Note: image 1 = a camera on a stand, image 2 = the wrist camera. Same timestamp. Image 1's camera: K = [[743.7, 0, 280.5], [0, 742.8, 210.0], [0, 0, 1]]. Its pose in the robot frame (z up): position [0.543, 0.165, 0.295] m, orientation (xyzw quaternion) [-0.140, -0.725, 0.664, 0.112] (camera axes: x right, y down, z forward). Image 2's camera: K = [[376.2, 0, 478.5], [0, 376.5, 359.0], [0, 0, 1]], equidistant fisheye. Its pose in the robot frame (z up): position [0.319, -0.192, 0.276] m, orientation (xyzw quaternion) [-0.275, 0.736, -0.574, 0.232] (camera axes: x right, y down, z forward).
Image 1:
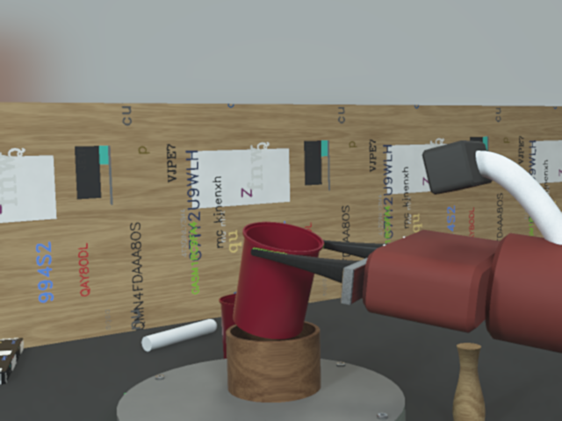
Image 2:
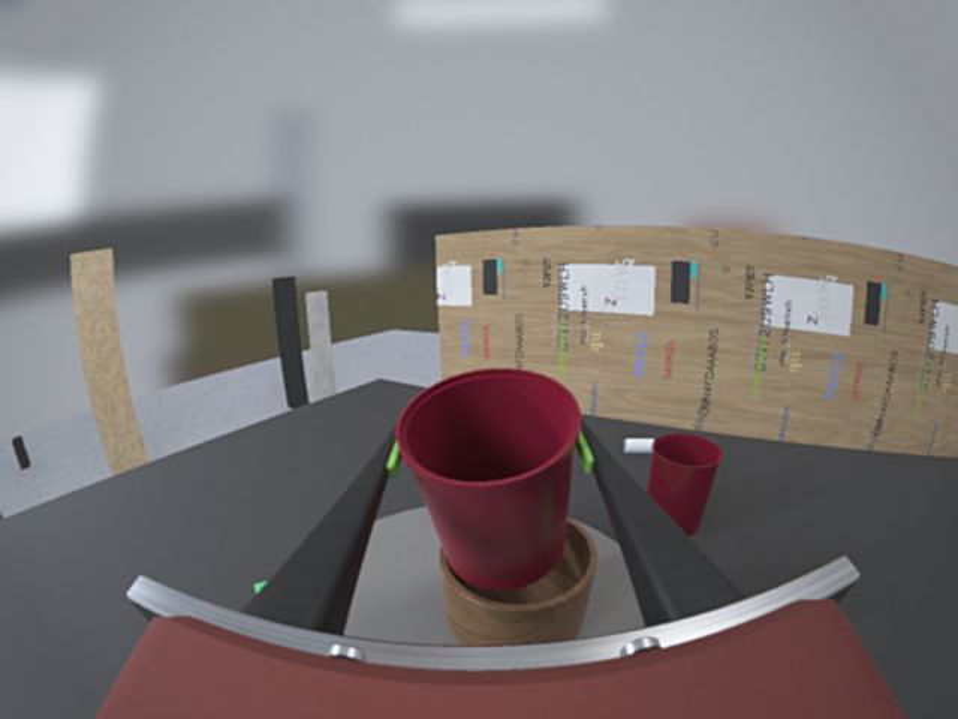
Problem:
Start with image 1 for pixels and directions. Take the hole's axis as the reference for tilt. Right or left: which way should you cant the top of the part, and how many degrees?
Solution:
Left, 11 degrees

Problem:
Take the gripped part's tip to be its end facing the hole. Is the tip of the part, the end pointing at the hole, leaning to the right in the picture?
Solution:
No

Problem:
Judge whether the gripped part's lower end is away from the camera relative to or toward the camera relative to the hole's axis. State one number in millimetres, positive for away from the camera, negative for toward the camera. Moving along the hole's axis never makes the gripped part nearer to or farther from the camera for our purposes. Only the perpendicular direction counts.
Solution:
-5

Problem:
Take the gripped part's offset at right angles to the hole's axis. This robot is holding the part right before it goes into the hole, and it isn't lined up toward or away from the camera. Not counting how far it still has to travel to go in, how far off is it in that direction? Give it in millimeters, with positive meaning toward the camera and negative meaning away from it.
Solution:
+5 mm

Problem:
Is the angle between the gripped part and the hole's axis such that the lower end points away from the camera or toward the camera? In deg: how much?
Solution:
12° away

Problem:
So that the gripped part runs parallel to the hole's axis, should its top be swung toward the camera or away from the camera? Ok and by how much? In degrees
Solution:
12° away
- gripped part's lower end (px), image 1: [268, 321]
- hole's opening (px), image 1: [272, 329]
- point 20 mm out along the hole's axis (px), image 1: [272, 299]
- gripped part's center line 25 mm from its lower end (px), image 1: [274, 286]
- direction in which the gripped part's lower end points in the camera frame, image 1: [-0.17, 0.94, 0.30]
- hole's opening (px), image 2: [518, 550]
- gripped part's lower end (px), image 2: [504, 537]
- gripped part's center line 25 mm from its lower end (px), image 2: [498, 497]
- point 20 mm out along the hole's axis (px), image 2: [519, 510]
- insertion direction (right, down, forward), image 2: [0.03, 0.97, 0.23]
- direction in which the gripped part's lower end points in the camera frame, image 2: [0.12, 0.87, 0.48]
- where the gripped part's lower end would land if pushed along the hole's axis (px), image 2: [504, 550]
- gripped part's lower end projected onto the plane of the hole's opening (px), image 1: [268, 331]
